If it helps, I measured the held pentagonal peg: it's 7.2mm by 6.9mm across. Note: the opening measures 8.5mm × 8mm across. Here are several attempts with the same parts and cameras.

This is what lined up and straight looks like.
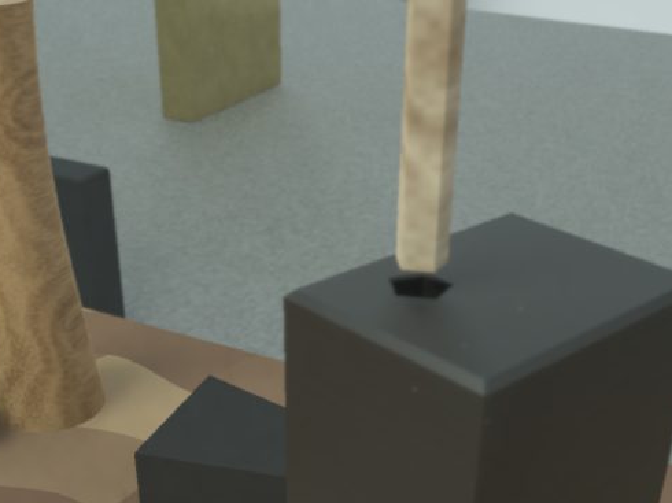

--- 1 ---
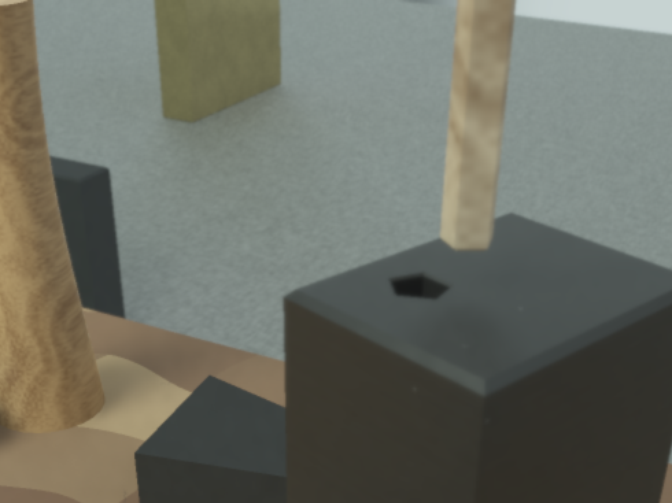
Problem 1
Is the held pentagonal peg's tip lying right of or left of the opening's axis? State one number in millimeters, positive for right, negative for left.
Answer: 6
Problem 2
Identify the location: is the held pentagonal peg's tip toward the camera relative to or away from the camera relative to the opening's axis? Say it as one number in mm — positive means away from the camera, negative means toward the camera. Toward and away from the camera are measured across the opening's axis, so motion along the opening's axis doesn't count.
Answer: 1
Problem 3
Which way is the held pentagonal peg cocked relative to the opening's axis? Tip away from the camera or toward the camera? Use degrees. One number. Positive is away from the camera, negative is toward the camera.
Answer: -1
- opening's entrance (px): (419, 285)
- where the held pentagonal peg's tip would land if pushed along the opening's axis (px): (463, 285)
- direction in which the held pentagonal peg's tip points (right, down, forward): [-0.03, 0.83, 0.56]

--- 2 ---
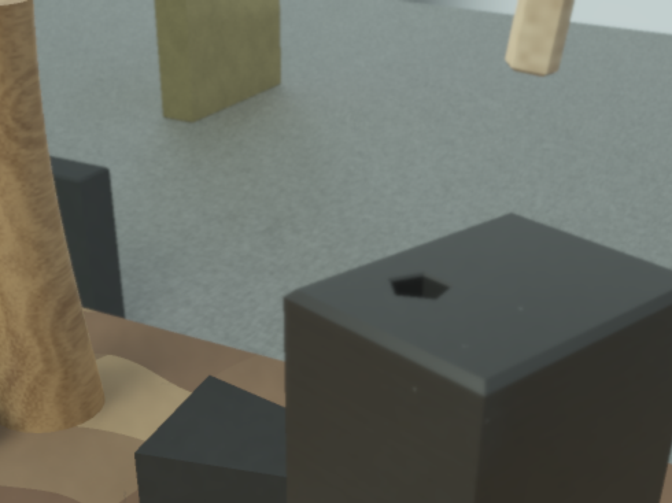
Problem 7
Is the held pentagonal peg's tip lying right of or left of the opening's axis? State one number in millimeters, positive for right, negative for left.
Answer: 12
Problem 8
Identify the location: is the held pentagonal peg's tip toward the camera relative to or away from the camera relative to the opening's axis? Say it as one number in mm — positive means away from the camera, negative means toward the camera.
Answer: 10
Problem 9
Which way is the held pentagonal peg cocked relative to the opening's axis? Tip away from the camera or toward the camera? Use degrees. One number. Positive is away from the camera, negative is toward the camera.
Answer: -2
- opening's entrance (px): (419, 285)
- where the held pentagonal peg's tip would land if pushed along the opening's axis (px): (509, 262)
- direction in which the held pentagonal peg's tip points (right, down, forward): [-0.15, 0.82, 0.55]
